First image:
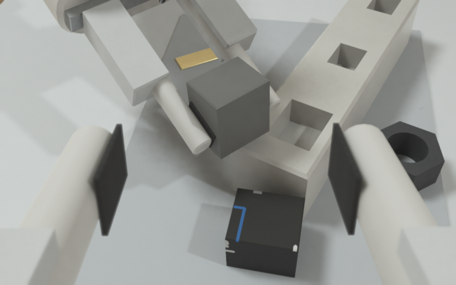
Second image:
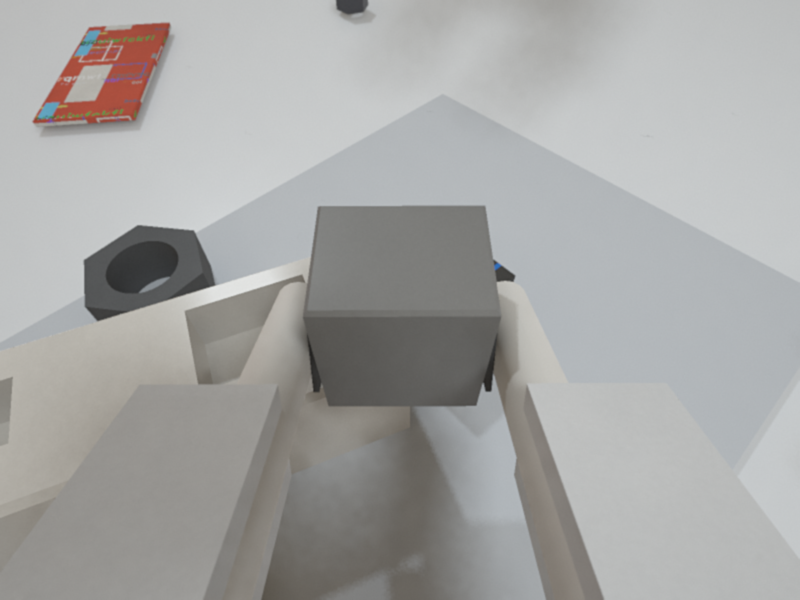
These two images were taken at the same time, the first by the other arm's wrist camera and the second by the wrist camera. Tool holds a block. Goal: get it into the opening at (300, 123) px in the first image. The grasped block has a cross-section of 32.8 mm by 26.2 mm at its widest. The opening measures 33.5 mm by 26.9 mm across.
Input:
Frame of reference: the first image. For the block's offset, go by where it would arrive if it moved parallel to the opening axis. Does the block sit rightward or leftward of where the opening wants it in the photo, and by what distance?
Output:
Leftward, 39 mm
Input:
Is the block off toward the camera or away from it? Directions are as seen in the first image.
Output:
toward
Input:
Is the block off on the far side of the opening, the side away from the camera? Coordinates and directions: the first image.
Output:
No
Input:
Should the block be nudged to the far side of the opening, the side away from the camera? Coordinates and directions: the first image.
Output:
Yes
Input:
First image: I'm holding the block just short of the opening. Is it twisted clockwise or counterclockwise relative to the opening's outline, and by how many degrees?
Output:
Clockwise, 22 degrees.
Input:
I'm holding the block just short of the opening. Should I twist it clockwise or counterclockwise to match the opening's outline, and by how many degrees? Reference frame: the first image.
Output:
Counterclockwise, 22 degrees.
